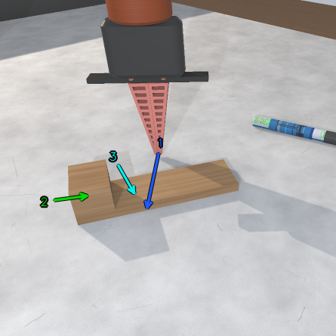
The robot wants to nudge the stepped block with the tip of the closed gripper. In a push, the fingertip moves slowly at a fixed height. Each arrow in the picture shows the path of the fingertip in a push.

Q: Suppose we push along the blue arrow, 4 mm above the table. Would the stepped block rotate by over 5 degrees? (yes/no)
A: yes
